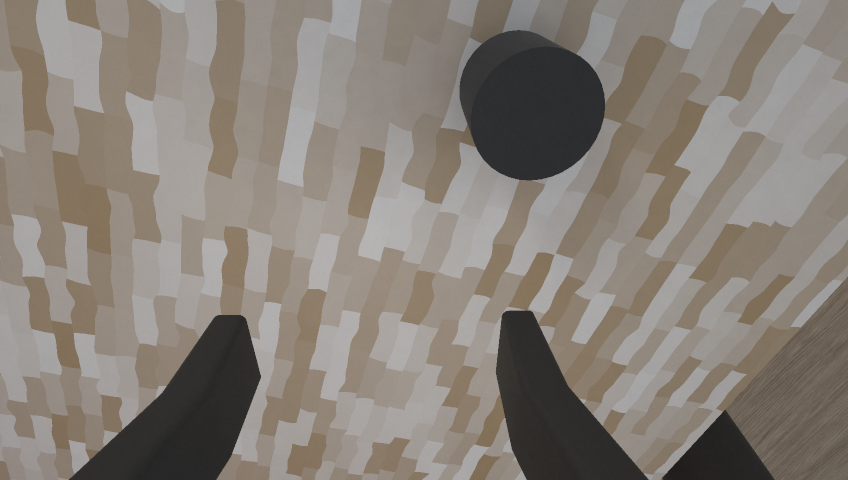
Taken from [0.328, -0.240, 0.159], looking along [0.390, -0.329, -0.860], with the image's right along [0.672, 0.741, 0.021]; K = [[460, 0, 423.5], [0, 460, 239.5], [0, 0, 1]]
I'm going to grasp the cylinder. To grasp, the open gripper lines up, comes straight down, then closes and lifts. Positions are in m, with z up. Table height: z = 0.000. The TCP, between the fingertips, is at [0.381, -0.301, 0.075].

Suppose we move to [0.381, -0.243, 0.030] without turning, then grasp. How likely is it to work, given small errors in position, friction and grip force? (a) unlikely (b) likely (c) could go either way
b

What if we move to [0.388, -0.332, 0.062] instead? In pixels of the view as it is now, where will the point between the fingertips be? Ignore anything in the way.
[322, 381]

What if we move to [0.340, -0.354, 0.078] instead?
[102, 376]

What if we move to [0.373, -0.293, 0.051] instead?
[383, 253]

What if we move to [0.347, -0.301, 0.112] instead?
[195, 399]

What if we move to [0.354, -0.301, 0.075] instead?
[290, 281]

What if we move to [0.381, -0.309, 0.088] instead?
[349, 406]
